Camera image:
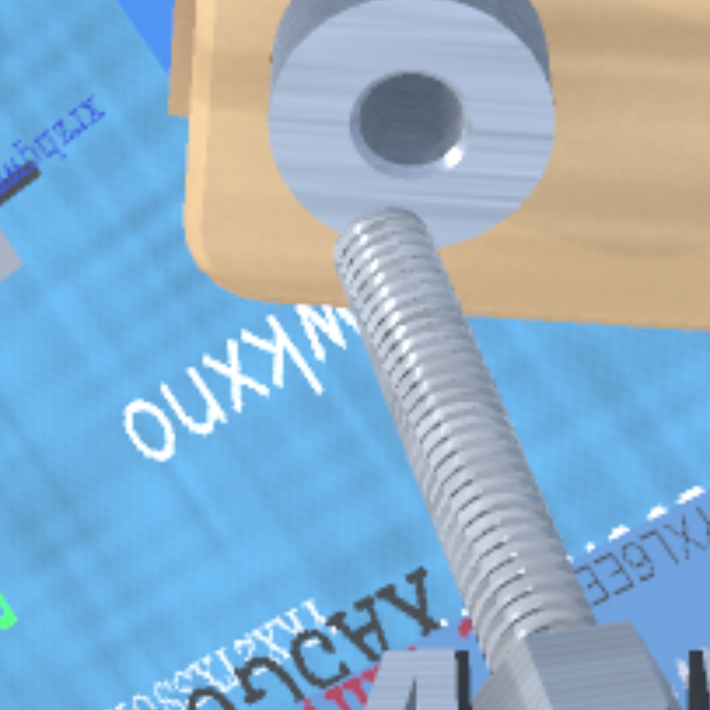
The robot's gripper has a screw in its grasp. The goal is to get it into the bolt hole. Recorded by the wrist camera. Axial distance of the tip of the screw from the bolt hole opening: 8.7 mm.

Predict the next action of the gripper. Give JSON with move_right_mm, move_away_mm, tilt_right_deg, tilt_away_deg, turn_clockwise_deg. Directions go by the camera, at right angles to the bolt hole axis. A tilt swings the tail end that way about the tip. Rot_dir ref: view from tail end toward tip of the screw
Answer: {"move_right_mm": 2.0, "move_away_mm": -3.0, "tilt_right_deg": -15, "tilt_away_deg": -7, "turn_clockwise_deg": 0}
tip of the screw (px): (380, 244)
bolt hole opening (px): (411, 125)
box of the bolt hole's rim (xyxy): [359, 78, 464, 171]
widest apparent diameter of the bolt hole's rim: 105 px
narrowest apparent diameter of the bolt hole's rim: 93 px
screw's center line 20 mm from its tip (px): (477, 483)
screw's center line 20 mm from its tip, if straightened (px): (380, 454)
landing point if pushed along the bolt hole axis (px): (380, 168)
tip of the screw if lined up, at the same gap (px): (413, 199)
